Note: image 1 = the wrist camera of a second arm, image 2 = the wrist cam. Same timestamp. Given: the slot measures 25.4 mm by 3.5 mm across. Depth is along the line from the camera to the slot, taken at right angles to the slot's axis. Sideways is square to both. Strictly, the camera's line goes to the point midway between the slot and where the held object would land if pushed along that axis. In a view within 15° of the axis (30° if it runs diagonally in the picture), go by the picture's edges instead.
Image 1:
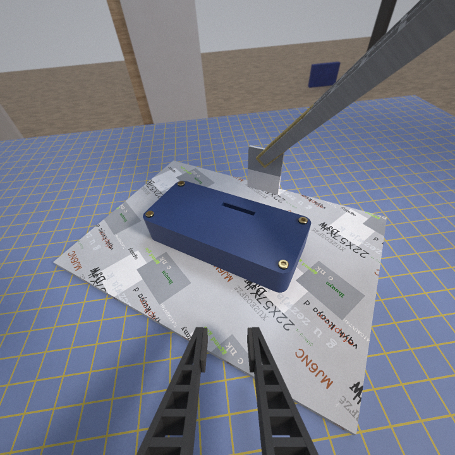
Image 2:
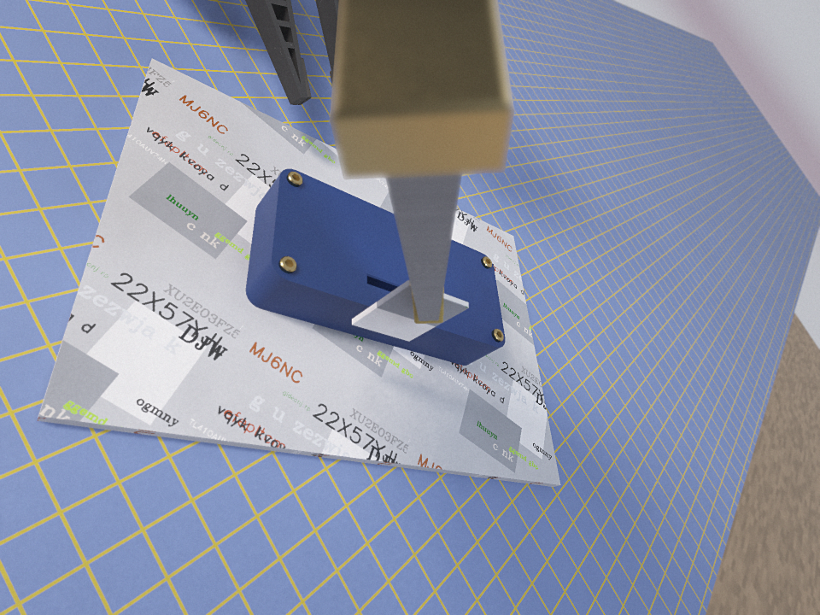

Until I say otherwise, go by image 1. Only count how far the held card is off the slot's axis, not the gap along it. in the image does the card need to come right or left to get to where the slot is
left
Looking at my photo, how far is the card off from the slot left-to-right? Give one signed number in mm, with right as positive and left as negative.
+18 mm
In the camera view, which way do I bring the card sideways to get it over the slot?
To the left
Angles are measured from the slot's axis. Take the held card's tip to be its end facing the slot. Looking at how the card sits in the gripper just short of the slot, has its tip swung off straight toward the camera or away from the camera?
Its tip has swung 3° toward the camera.
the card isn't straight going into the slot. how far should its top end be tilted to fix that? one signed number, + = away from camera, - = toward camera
-3°
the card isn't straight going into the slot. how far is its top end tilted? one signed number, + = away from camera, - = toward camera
+3°
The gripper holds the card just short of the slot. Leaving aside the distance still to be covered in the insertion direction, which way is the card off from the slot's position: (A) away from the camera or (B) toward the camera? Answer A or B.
A
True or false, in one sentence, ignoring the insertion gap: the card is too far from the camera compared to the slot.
True, it is too far from the camera.
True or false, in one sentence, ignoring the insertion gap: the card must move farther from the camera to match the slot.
False, it must not move farther from the camera.
